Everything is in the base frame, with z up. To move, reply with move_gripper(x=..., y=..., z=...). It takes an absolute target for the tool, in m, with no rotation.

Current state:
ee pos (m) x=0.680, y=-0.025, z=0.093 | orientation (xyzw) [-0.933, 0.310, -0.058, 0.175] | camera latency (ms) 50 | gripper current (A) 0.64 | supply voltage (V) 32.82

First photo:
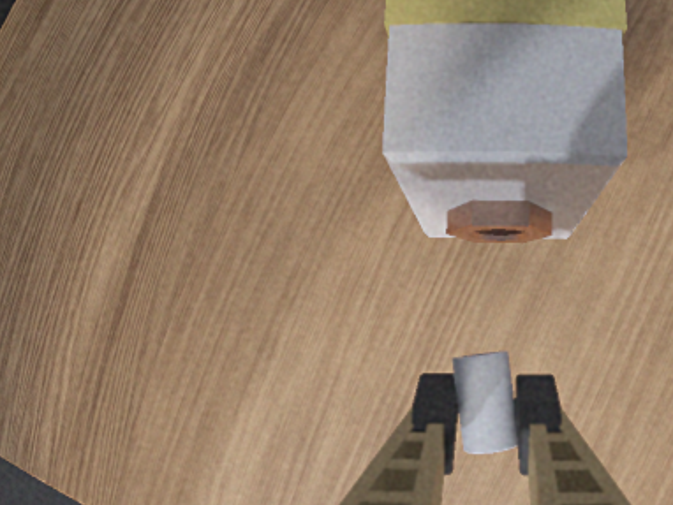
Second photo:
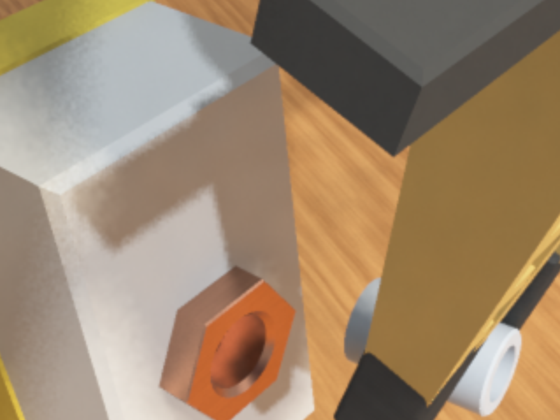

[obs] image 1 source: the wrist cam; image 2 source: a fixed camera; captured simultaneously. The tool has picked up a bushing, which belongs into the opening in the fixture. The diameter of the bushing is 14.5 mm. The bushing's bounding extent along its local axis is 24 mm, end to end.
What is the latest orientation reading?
[-0.933, 0.310, -0.058, 0.175]
